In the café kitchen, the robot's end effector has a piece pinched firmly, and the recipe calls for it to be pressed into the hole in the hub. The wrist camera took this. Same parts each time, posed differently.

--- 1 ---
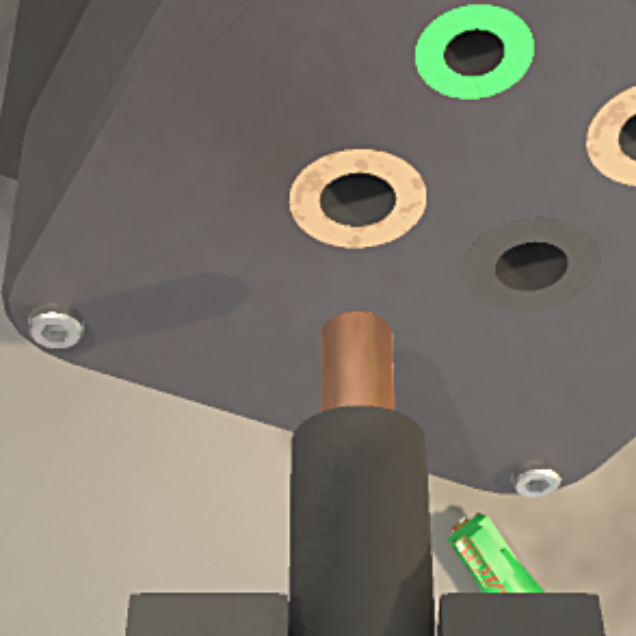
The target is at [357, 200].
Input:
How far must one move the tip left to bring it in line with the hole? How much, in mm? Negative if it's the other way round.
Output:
-1

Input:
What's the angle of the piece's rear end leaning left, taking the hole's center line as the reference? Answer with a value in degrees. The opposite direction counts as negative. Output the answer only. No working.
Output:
1.1

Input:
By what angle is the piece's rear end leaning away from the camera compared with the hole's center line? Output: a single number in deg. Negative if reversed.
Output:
2.4

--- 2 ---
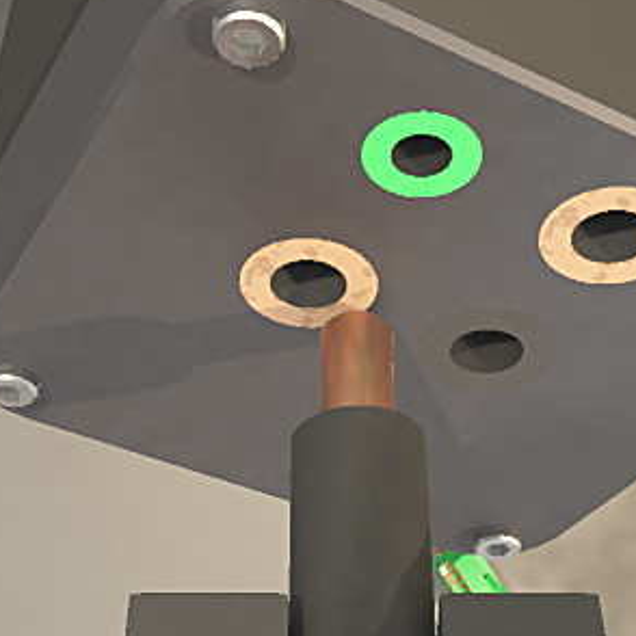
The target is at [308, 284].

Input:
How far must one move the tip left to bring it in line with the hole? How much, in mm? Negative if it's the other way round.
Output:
4

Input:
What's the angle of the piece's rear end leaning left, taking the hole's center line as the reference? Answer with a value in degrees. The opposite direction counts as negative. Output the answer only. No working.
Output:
-2.2

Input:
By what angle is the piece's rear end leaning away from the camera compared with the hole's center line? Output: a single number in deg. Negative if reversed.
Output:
0.0

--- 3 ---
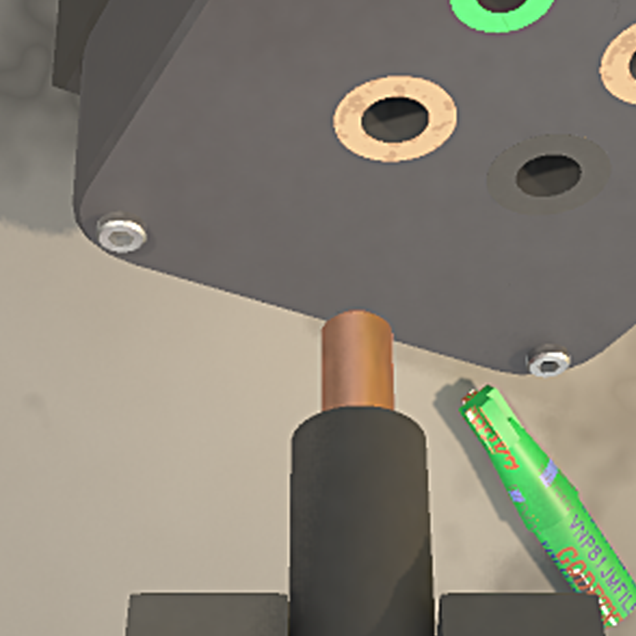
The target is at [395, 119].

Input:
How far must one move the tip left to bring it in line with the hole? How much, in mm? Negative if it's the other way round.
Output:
-4

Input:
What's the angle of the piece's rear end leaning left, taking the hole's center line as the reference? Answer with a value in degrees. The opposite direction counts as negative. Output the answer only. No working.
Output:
1.5

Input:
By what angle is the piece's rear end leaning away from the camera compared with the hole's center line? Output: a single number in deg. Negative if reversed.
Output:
-3.0

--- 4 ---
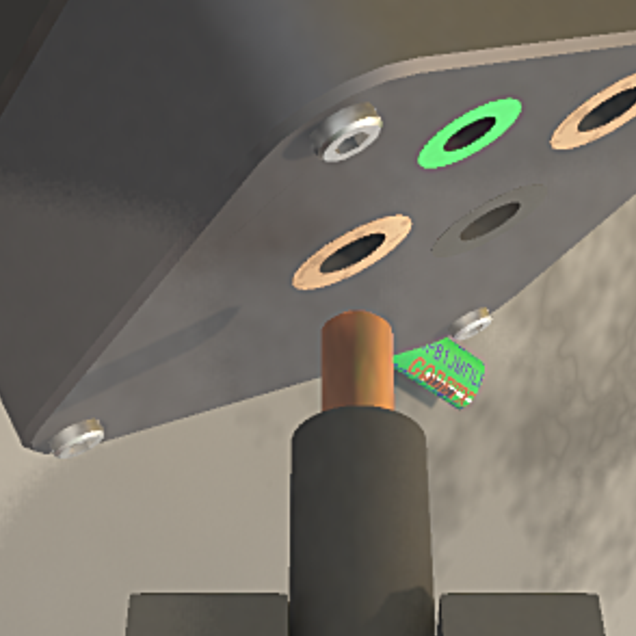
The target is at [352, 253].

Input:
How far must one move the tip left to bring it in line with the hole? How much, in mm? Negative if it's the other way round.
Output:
-2

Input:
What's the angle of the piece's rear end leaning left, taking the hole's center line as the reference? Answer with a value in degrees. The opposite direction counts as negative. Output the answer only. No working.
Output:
21.0

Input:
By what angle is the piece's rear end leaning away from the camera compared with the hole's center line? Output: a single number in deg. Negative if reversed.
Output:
-26.9

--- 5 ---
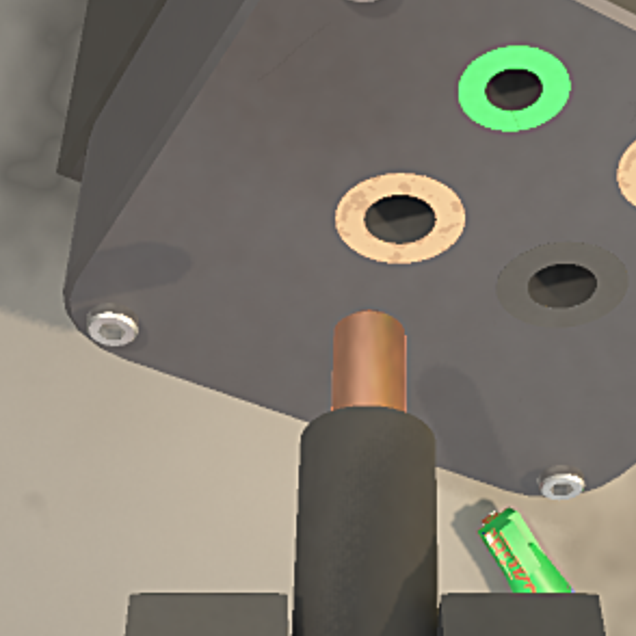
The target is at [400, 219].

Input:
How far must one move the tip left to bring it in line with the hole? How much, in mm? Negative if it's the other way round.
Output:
-2

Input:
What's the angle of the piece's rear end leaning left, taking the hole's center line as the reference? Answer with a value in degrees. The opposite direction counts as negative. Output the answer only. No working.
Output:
0.1

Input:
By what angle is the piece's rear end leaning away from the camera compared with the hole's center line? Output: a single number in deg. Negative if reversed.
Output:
1.6

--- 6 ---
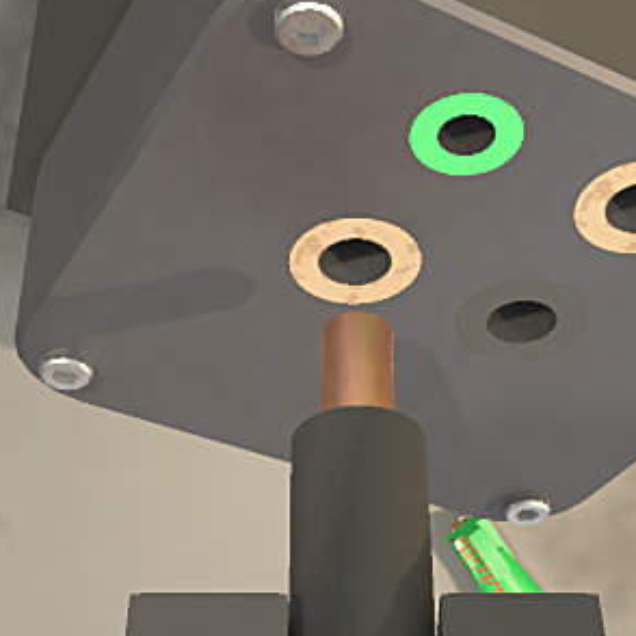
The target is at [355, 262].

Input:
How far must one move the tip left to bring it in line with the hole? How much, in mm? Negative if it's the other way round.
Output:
0

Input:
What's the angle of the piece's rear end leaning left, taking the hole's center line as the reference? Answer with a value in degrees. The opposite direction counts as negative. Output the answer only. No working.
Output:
0.0

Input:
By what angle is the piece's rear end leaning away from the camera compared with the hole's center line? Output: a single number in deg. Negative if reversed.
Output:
0.0
